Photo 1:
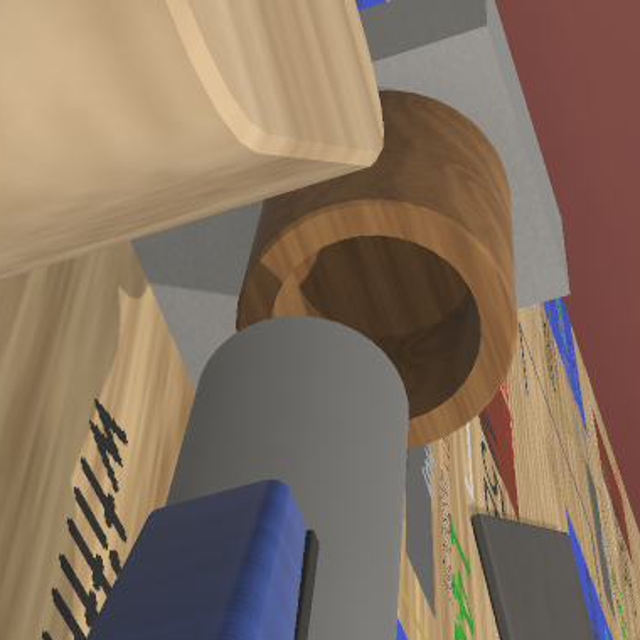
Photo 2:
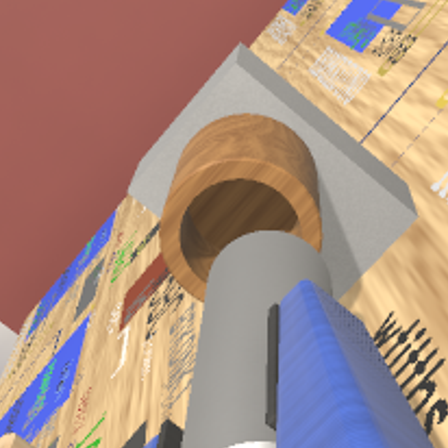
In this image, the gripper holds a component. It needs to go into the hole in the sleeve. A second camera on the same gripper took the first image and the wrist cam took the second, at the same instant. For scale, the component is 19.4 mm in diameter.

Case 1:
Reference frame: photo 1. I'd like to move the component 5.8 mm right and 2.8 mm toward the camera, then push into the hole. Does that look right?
Yes. It's already straight, so go ahead.
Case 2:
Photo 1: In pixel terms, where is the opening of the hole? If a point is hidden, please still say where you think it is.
(375, 332)
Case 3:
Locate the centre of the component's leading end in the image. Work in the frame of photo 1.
(302, 406)
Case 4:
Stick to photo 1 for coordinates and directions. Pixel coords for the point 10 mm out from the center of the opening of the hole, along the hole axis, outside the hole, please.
(370, 382)
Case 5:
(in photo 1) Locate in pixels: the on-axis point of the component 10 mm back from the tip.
(292, 464)
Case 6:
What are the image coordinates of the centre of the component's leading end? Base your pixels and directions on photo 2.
(269, 287)
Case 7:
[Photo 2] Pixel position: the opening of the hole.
(240, 237)
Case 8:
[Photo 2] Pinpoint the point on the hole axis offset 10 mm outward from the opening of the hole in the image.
(238, 258)
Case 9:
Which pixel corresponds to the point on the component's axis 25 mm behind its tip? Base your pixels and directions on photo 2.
(267, 355)
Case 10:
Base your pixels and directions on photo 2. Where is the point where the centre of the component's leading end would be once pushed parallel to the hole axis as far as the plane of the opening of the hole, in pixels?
(270, 261)
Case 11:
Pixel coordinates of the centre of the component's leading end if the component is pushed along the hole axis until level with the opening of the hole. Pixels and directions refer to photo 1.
(311, 350)
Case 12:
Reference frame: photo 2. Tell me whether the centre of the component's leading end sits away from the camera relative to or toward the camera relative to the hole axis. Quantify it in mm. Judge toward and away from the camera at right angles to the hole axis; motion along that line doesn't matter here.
3.9 mm away
